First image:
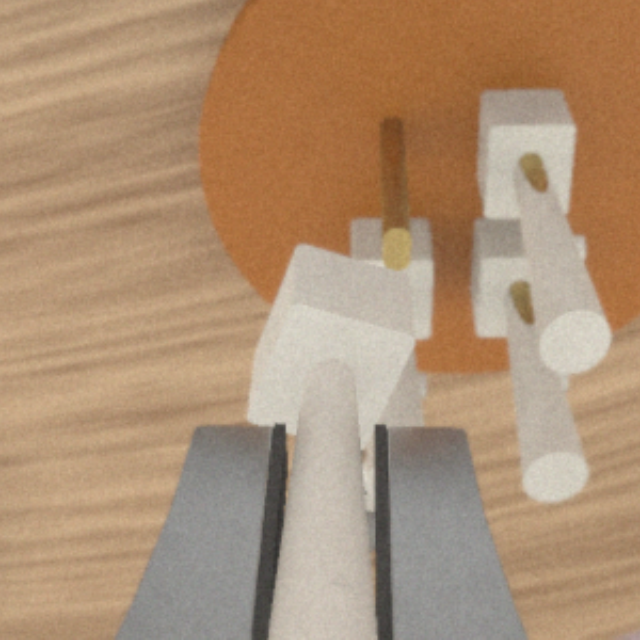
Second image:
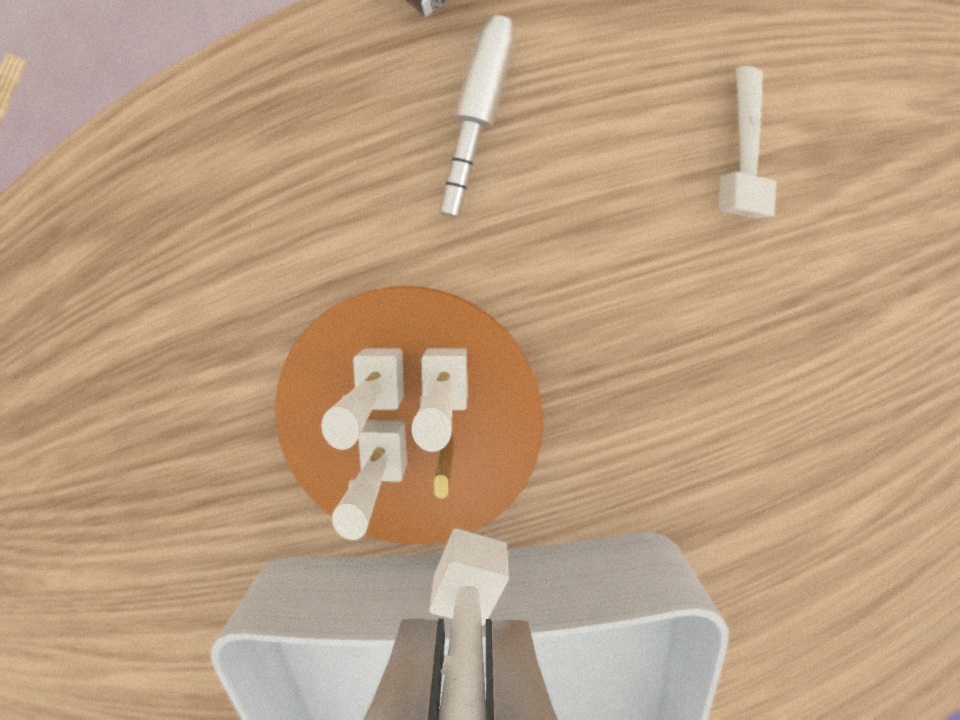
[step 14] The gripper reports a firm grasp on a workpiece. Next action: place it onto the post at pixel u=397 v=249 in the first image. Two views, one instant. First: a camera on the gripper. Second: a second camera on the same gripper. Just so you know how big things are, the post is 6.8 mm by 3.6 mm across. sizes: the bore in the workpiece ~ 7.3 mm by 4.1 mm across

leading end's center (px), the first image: [331, 316]
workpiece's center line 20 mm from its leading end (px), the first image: [327, 435]
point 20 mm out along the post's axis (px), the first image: [402, 349]
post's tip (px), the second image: [441, 486]
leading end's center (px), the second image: [469, 560]
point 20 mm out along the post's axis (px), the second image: [434, 525]
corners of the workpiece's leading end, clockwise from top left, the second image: [453, 526], [508, 542], [483, 591], [432, 577]
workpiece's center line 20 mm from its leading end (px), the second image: [466, 624]
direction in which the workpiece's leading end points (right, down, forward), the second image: [0.01, -0.28, 0.96]
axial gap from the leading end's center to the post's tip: 23.0 mm
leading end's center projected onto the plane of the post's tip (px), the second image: [471, 511]
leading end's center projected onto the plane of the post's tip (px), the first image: [335, 201]
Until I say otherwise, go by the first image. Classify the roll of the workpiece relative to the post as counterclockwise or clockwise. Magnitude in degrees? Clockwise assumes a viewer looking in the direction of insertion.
19.4° clockwise
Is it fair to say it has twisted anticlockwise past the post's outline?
No
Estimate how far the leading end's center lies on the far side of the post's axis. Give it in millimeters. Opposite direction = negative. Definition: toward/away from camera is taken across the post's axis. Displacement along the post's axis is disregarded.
-7.4
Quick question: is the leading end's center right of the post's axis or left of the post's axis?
left
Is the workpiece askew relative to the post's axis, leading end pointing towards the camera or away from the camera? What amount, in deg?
4.6° away
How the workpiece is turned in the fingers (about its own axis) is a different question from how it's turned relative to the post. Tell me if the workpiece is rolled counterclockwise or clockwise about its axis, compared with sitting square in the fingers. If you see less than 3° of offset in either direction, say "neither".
clockwise
